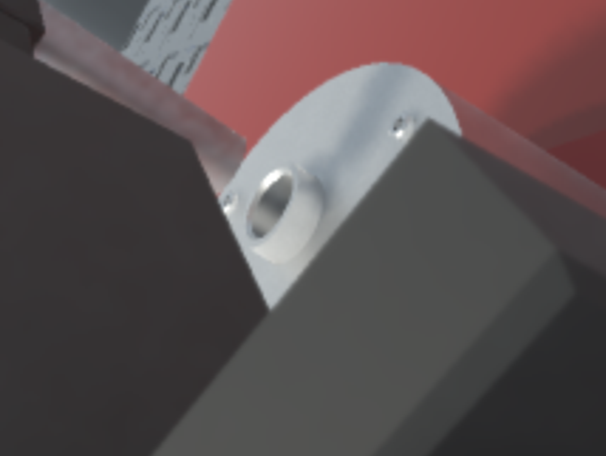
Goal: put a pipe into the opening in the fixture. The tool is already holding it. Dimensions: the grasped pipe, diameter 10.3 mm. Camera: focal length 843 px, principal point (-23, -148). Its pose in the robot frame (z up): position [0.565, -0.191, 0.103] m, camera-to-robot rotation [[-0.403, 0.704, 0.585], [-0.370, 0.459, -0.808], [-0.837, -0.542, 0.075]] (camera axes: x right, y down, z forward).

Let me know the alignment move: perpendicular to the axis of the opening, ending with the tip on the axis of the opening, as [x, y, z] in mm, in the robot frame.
[4.2, -2.4, 0.0]
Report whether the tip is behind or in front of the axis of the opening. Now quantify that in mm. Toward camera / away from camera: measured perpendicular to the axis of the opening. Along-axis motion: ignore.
In front, 4.7 mm
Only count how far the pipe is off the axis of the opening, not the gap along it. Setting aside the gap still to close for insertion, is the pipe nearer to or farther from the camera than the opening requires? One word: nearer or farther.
nearer
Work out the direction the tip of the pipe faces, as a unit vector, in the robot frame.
[-0.01, 0.03, -1.00]
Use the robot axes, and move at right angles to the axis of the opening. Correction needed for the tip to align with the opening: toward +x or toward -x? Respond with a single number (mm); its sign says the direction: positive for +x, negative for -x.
4.2
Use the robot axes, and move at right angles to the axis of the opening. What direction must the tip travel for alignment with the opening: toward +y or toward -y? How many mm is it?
-y, 2.4 mm
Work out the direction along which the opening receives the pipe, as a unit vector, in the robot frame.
[0.00, 0.00, -1.00]
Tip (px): (227, 165)
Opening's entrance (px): (268, 203)
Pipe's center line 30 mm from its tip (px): (66, 55)
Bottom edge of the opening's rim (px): (251, 234)
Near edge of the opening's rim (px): (281, 212)
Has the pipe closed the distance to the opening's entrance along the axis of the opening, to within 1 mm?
No
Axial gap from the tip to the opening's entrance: 10.2 mm
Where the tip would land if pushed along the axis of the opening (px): (283, 203)
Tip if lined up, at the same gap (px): (214, 167)
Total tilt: 2°
